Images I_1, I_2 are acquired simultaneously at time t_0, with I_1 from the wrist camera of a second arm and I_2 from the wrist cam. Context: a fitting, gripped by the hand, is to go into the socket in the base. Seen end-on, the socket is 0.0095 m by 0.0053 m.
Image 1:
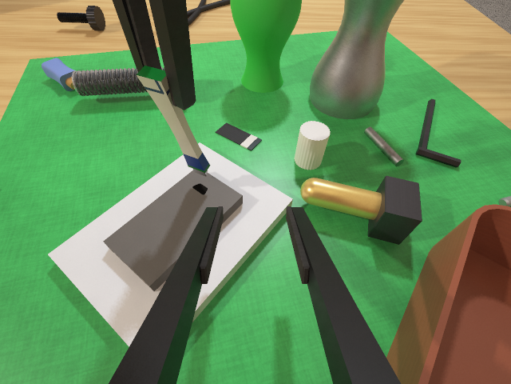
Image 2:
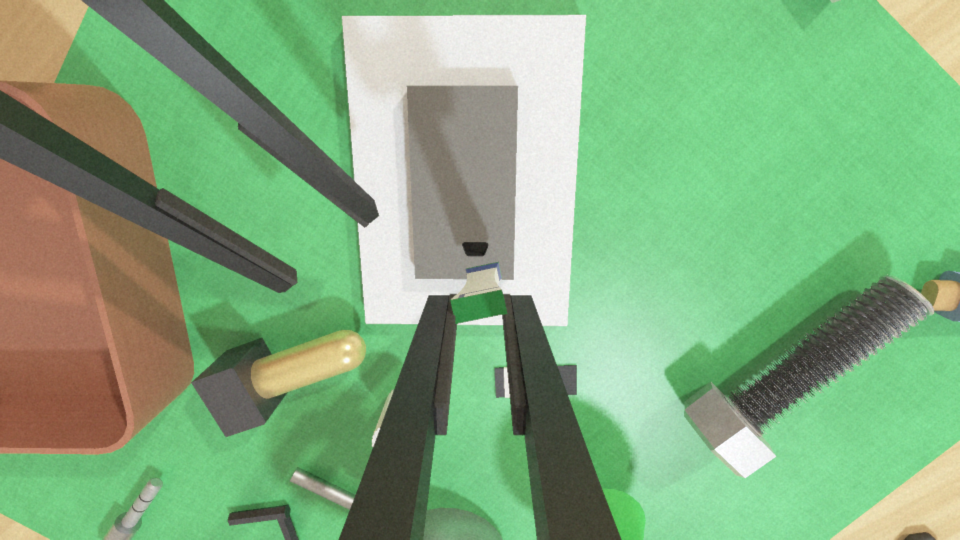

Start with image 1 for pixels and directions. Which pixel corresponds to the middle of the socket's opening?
[200, 188]
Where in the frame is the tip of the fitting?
[202, 171]
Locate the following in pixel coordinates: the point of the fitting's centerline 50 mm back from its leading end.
[168, 105]
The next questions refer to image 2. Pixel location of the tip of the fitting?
[483, 270]
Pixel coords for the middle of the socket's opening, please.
[475, 249]
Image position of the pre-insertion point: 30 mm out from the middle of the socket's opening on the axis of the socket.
[471, 276]
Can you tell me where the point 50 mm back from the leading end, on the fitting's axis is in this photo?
[480, 294]
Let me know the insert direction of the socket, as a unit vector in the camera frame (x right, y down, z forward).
[0.03, -0.31, 0.95]
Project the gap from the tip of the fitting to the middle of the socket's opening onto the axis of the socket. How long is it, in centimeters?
0.74 cm
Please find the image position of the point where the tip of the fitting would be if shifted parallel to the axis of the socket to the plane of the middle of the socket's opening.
[484, 264]
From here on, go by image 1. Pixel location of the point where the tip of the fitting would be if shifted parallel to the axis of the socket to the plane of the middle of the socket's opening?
[203, 180]
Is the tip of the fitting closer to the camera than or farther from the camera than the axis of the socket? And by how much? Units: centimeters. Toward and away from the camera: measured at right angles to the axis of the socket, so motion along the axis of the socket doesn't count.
farther, 0.60 cm
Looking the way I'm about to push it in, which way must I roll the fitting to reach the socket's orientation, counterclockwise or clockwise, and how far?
Clockwise, 12°.
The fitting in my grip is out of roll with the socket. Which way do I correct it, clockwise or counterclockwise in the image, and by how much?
Clockwise, by 12°.
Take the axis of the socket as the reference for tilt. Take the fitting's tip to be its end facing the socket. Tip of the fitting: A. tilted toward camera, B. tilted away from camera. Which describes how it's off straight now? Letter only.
B
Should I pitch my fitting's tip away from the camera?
No.
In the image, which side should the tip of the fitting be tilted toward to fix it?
Left
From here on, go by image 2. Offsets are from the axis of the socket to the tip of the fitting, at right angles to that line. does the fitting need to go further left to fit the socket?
yes
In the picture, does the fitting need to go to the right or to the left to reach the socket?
It needs to go to the left.
